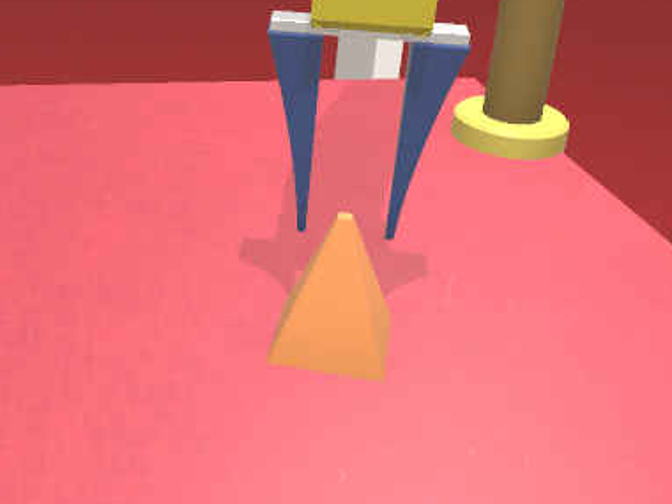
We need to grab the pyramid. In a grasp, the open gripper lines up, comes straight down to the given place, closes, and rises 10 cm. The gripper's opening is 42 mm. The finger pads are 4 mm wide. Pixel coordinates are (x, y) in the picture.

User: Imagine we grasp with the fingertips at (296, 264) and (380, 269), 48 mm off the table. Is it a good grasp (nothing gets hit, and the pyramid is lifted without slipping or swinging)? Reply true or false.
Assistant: true
